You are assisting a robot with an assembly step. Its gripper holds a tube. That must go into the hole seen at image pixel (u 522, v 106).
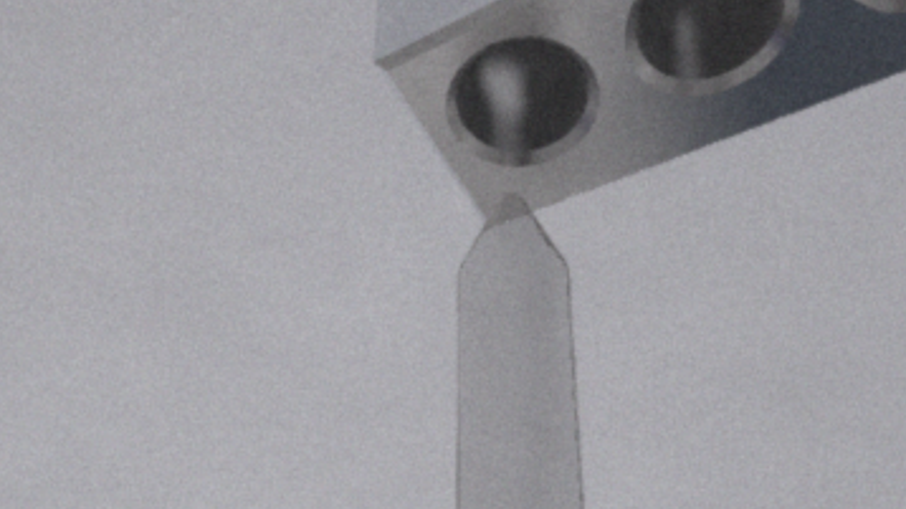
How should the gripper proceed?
Move the tube 3.0 mm to the right and 15.8 mm nearer to the camera. Then push it straight in.
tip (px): [510, 202]
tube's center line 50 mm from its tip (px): [516, 409]
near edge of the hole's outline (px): [520, 46]
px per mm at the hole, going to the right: 5.2
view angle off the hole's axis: 40°
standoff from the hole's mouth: 8.9 mm
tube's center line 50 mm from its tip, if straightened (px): [516, 409]
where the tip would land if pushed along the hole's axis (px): [509, 171]
